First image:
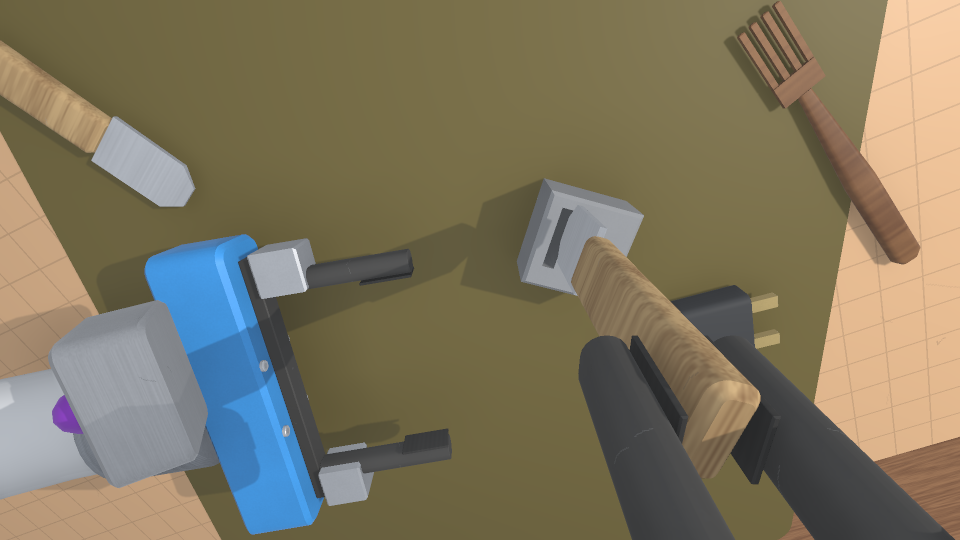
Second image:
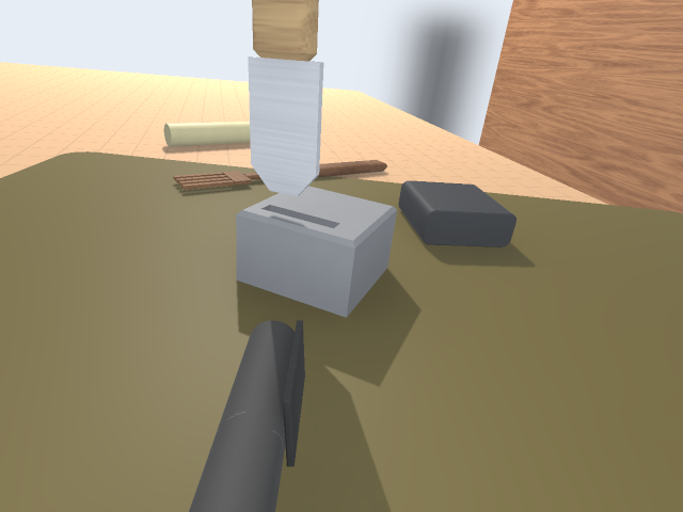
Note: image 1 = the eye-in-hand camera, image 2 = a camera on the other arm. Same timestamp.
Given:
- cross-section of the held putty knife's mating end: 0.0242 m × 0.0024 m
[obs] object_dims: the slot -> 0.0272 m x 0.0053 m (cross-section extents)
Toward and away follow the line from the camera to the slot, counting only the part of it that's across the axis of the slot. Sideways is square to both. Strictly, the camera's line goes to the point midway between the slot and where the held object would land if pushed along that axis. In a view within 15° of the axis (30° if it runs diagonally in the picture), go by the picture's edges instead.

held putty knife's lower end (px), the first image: [566, 229]
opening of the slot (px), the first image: [557, 239]
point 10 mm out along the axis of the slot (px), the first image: [561, 247]
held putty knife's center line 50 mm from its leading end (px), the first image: [597, 273]
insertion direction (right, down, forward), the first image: [0.00, -0.39, 0.92]
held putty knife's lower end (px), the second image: [284, 193]
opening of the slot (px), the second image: [300, 215]
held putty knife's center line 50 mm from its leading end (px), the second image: [285, 22]
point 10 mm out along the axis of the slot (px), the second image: [302, 187]
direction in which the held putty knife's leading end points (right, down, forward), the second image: [-0.06, 0.90, 0.43]
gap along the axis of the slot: 6 mm
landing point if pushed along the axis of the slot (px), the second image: [283, 211]
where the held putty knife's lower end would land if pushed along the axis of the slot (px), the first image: [563, 224]
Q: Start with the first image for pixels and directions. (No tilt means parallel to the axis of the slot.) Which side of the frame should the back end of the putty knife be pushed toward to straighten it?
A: Left
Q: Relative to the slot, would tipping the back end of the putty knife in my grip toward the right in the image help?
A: No
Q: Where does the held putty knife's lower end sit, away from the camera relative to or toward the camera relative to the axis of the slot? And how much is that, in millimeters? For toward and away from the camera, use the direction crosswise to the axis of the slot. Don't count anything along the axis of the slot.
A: toward, 5 mm
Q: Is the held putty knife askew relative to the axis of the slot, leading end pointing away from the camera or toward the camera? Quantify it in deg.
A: away, 2°
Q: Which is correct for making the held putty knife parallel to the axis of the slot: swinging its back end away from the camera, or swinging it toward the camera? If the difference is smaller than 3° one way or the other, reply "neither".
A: neither
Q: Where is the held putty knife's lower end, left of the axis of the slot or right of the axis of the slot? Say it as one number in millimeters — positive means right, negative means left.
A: +5
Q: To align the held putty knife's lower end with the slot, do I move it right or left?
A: left
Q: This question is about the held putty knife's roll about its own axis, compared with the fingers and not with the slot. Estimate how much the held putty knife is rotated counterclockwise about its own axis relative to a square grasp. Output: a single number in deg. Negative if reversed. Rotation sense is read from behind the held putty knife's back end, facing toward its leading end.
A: -16
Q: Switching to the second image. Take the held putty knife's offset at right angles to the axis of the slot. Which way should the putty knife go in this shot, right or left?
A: It should go right.
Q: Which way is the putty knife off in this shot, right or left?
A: It's off to the left.
